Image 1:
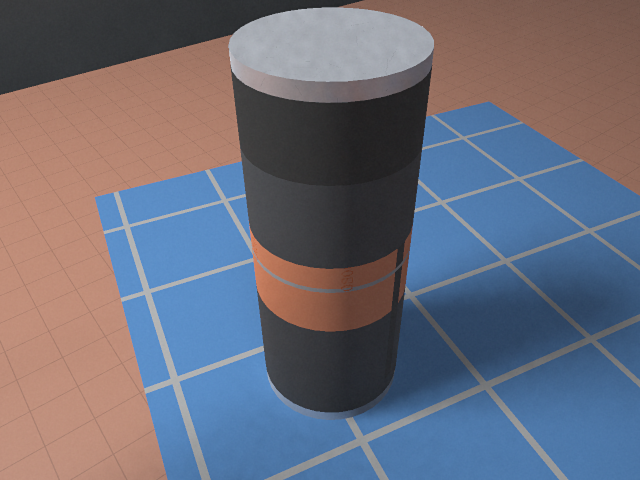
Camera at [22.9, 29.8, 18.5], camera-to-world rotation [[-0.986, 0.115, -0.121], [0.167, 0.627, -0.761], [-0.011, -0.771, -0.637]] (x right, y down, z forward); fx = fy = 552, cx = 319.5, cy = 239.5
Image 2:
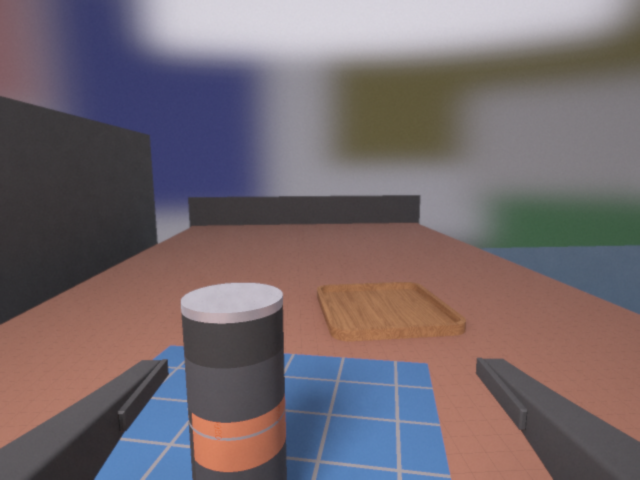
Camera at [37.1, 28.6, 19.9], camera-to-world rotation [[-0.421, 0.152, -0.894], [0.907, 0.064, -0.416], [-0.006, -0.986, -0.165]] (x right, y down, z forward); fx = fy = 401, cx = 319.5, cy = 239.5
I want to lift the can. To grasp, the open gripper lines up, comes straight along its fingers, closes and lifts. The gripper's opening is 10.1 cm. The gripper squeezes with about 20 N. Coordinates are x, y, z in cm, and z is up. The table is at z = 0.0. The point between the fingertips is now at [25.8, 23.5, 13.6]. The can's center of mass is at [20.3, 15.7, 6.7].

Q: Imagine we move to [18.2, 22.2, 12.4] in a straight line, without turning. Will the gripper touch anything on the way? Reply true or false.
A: true
